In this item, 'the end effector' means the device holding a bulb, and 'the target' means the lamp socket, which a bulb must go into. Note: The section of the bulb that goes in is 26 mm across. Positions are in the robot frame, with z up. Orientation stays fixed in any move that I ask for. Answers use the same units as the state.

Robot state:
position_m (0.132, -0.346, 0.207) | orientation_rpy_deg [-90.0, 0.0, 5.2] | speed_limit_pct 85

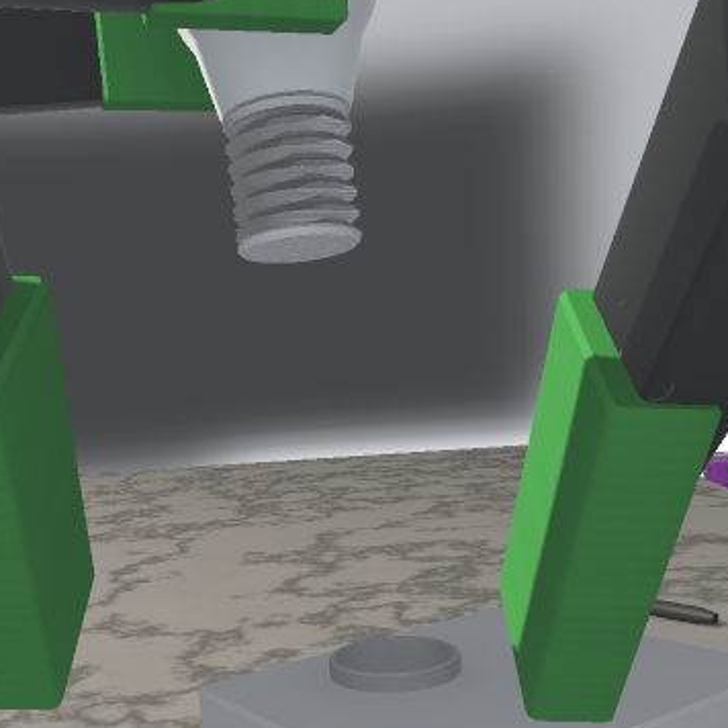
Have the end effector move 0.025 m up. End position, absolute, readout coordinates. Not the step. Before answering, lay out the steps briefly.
Now at (0.132, -0.346, 0.207)
Move by (0.000, 0.000, 0.025)
x: 0.132 + 0.000 = 0.132
y: -0.346 + 0.000 = -0.346
z: 0.207 + 0.025 = 0.232
Final answer: (0.132, -0.346, 0.232)
